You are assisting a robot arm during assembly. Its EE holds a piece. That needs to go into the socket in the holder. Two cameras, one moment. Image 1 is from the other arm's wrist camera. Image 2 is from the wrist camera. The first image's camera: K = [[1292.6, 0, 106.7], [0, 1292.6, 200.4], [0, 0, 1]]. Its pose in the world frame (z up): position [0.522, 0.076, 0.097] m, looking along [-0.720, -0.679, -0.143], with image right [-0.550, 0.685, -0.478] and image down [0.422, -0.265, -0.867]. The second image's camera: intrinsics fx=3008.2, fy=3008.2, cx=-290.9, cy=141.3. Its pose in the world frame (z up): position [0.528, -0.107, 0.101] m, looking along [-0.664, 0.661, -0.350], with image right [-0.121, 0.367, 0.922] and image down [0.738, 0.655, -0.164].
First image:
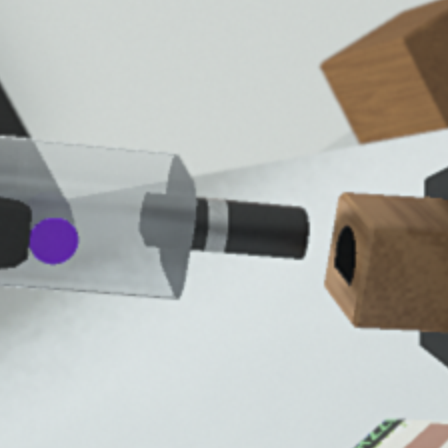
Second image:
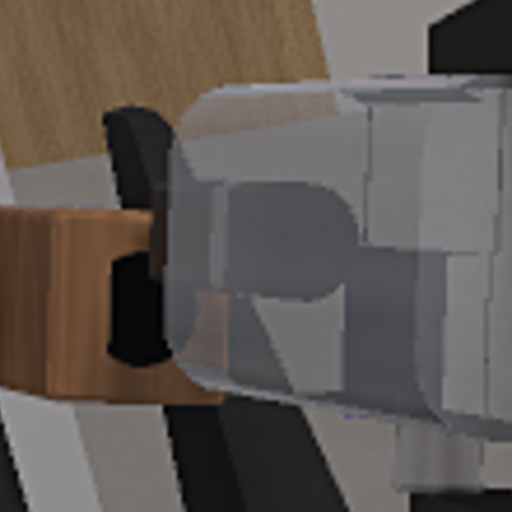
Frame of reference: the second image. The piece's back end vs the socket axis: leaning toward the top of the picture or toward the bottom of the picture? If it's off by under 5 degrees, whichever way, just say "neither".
neither
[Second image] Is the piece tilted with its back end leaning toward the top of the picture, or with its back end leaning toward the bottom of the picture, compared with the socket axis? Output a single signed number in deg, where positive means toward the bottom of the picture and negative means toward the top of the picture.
-0.4
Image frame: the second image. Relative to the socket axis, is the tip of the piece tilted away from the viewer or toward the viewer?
Toward
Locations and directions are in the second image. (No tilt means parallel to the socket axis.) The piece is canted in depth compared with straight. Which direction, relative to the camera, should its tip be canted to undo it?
Away from the camera
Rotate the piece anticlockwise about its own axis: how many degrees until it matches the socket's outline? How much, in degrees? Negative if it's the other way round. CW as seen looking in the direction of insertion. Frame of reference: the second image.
0.4
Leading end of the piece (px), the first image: [300, 235]
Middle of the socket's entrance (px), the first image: [345, 258]
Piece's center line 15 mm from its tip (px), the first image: [143, 221]
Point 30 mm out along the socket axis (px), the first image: [15, 239]
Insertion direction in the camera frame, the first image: [0.99, 0.06, 0.14]
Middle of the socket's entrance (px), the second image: [142, 309]
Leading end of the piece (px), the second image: [177, 233]
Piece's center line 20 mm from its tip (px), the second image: [357, 245]
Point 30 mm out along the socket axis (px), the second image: [401, 349]
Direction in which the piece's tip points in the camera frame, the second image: [-0.25, 0.00, 0.97]
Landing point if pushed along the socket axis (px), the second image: [154, 231]
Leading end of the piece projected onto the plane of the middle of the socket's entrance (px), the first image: [333, 237]
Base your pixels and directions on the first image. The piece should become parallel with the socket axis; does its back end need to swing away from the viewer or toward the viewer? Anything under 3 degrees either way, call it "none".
none
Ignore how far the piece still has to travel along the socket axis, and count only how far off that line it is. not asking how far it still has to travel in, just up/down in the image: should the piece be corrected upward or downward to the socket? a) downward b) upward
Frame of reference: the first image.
a
